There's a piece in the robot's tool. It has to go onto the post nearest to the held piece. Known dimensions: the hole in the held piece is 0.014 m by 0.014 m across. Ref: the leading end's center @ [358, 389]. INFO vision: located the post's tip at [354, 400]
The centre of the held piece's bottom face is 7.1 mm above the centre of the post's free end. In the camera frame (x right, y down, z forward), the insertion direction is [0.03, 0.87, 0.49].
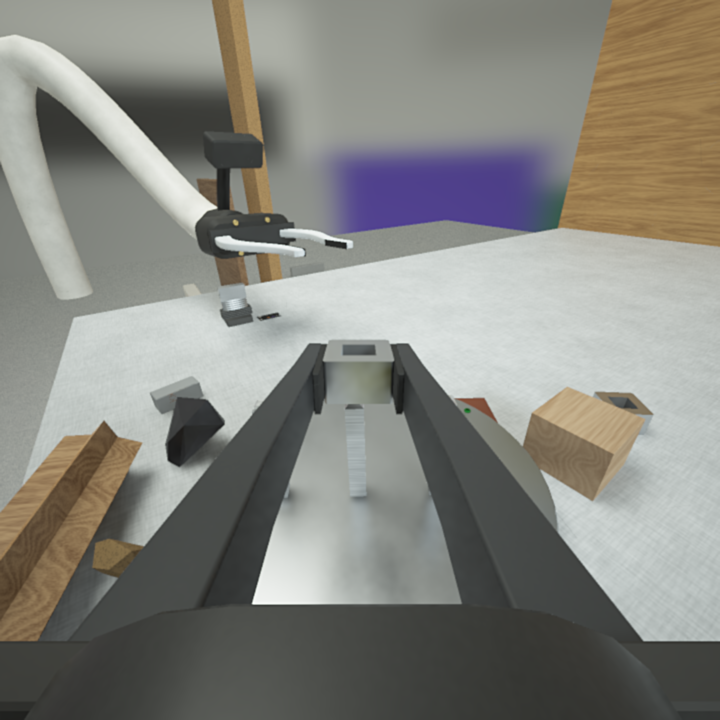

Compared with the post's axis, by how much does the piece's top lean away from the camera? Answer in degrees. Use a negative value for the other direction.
+8

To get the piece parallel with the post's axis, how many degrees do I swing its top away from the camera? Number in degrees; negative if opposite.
-8

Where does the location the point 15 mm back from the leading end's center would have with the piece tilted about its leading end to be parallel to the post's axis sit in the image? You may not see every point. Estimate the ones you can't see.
[357, 359]

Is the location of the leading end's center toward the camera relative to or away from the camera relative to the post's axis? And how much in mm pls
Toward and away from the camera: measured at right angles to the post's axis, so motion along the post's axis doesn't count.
toward, 1.9 mm

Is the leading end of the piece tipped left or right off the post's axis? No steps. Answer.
left

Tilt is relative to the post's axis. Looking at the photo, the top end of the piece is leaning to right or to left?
right

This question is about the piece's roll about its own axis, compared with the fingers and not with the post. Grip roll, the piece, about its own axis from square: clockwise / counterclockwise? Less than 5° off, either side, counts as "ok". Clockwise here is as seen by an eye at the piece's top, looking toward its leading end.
ok

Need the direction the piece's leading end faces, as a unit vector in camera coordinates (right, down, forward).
[0.00, 0.93, 0.36]

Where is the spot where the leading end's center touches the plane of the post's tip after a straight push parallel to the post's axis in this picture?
[359, 402]

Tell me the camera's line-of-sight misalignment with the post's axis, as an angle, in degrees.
54°

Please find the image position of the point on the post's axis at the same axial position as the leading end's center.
[353, 387]
